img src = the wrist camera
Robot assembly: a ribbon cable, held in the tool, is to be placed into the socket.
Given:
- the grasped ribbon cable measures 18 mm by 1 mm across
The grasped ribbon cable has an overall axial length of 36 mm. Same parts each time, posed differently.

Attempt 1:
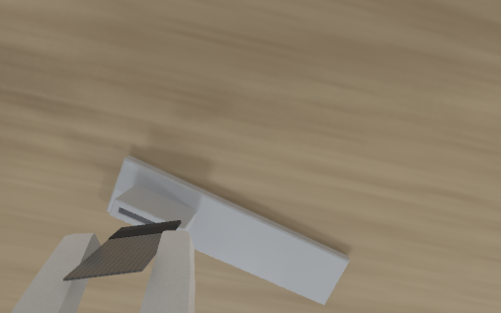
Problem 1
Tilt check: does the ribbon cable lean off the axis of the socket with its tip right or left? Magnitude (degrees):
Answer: 0 degrees
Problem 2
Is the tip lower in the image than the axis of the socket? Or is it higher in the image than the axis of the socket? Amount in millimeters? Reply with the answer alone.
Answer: higher, 2.4 mm
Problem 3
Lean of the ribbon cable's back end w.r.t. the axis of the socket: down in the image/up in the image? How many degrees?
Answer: 0 degrees
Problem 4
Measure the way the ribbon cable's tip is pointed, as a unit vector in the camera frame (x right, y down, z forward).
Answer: [-0.03, -0.37, 0.93]
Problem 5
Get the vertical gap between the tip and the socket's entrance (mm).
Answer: 10.6 mm

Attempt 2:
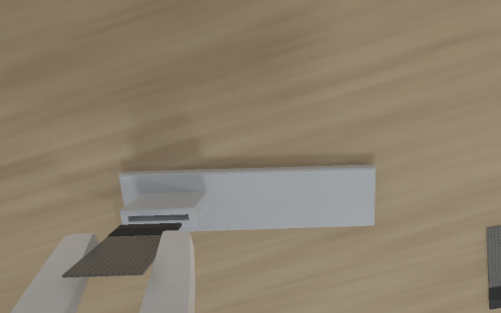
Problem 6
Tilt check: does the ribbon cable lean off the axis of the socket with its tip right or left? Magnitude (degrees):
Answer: 0 degrees
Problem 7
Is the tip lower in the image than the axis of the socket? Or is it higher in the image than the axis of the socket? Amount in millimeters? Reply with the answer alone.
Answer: 0.0 mm
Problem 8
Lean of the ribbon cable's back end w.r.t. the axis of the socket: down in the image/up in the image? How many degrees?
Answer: 0 degrees
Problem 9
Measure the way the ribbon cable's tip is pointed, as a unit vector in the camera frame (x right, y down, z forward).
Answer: [-0.03, -0.37, 0.93]
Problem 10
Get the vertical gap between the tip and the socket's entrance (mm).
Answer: 6.8 mm
